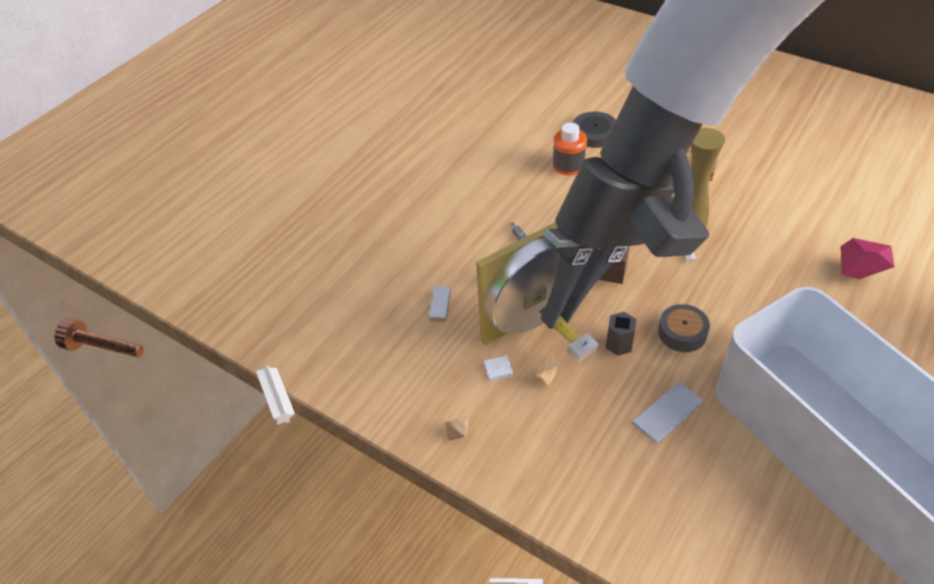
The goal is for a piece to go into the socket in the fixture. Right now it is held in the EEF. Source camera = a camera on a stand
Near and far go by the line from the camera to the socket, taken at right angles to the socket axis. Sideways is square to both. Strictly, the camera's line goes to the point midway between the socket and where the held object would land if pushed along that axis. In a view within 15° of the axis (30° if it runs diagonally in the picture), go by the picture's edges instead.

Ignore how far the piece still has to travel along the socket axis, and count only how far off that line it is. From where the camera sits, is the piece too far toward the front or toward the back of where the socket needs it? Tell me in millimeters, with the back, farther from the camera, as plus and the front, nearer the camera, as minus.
+2.9 mm

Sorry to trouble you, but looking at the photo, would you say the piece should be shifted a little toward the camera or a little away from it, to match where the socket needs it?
toward

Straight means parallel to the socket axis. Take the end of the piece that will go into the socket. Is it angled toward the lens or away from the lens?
Toward the lens

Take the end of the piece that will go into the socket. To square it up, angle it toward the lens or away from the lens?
Away from the lens
